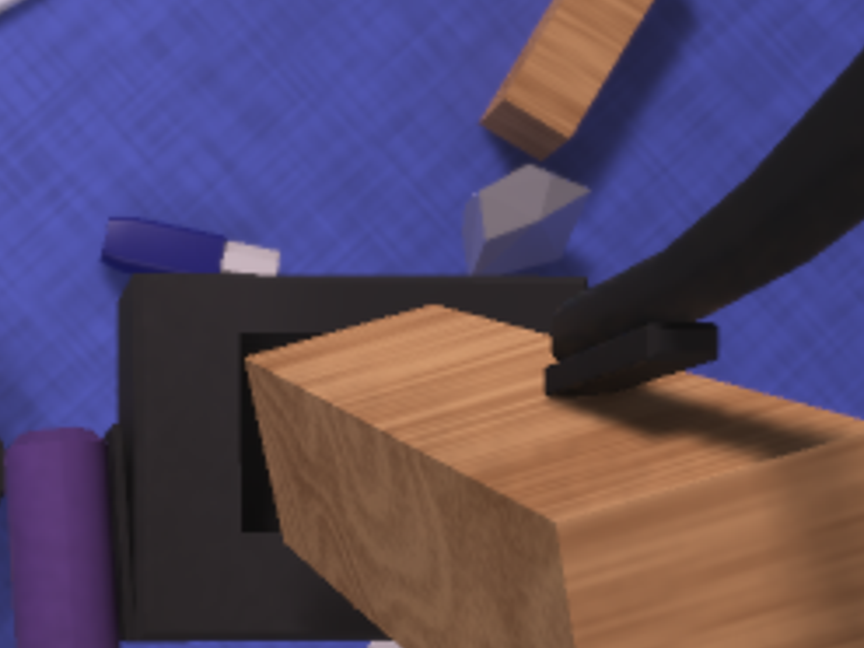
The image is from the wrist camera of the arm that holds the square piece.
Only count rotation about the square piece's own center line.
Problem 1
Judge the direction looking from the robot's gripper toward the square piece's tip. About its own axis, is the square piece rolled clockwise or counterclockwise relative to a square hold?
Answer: Counterclockwise
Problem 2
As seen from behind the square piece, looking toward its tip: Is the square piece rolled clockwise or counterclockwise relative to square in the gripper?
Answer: Counterclockwise
